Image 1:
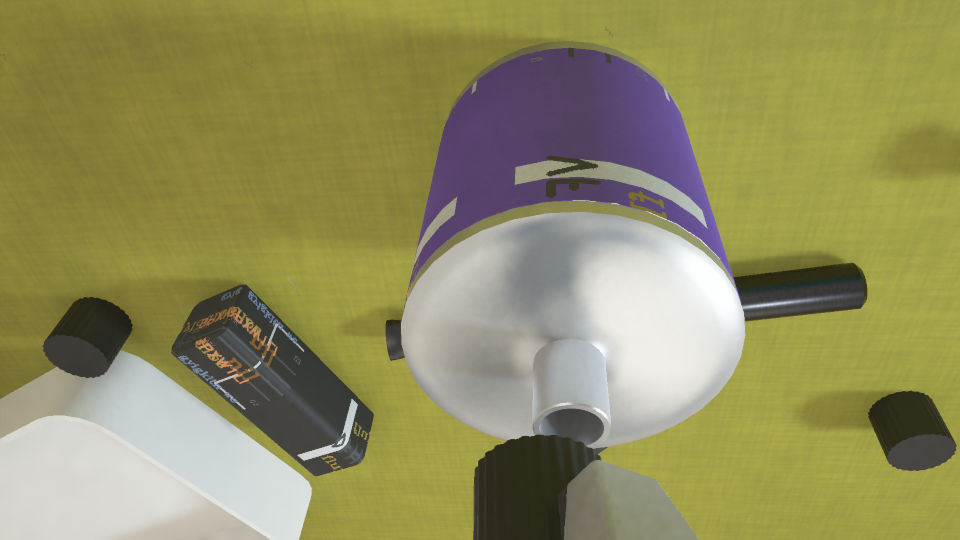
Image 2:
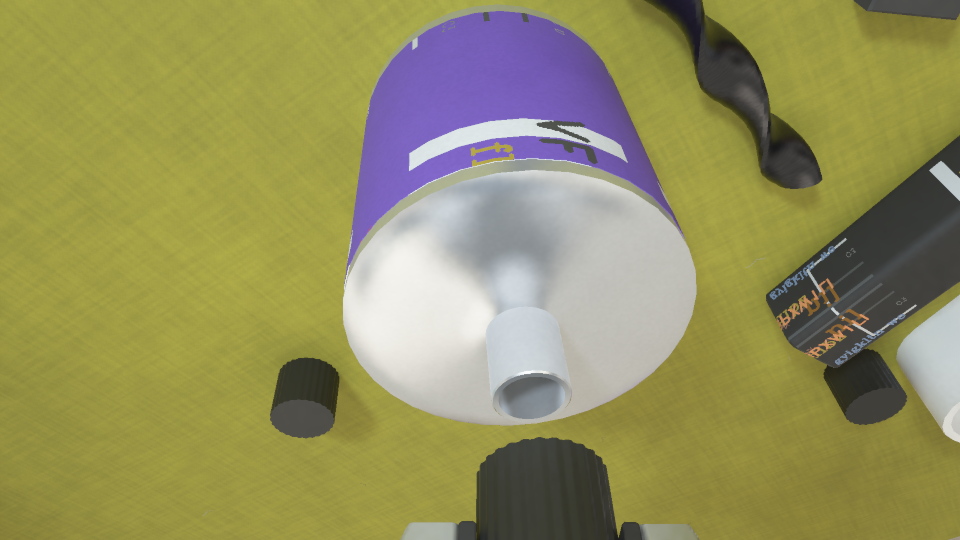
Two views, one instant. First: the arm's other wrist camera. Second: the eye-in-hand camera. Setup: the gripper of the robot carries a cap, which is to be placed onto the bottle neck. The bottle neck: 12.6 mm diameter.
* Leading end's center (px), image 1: [539, 475]
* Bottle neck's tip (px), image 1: [571, 428]
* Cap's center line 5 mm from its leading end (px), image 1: [541, 506]
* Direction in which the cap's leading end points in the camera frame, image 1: [0.00, -0.62, 0.78]
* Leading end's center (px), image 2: [541, 478]
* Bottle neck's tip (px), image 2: [531, 398]
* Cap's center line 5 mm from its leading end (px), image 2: [544, 508]
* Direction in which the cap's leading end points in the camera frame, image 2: [0.00, -0.62, 0.78]
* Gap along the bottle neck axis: 10.4 mm
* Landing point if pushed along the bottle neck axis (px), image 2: [533, 420]
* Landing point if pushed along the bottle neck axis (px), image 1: [539, 418]
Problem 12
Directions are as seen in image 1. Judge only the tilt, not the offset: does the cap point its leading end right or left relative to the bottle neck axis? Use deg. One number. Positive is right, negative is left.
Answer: -3.9
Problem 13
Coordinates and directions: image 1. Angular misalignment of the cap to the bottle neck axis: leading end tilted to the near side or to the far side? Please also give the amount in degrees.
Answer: Far side, 1.6°
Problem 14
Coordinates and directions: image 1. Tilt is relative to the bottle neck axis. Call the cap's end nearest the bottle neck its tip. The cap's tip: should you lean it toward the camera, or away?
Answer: toward
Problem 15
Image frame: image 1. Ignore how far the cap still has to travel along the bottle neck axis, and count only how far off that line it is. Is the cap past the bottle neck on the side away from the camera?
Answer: No
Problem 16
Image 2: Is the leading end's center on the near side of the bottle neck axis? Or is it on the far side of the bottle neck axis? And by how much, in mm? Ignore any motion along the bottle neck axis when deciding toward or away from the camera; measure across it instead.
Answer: Far side, 5.6 mm
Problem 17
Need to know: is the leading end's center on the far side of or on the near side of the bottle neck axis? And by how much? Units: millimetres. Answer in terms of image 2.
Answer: Far side, 5.6 mm
